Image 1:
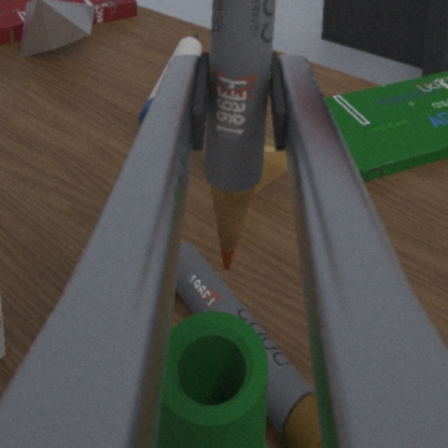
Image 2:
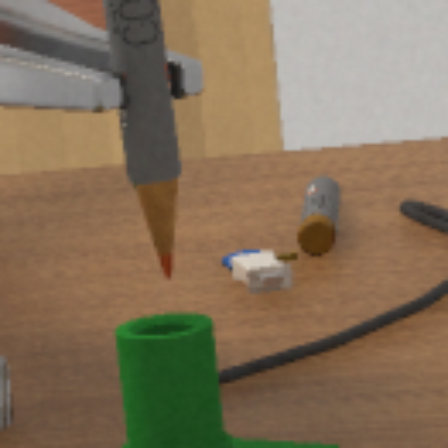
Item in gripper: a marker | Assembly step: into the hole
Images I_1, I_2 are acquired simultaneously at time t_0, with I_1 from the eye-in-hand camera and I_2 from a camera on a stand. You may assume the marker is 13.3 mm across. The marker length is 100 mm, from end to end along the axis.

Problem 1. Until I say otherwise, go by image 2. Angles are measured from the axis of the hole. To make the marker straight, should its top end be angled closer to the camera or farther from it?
It should be angled farther from the camera.

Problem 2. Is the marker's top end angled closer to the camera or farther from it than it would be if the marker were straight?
It's angled closer to the camera.

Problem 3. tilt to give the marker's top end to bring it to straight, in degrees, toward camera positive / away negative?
-1.8°

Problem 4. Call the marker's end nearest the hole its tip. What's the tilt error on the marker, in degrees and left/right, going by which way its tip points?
1.6° right

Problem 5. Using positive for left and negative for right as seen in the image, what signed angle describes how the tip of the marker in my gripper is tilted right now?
-1.6°

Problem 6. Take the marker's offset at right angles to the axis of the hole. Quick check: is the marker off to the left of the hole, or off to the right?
It's off to the right.

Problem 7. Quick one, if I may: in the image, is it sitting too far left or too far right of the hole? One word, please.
right

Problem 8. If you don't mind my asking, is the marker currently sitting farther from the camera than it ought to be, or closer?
closer
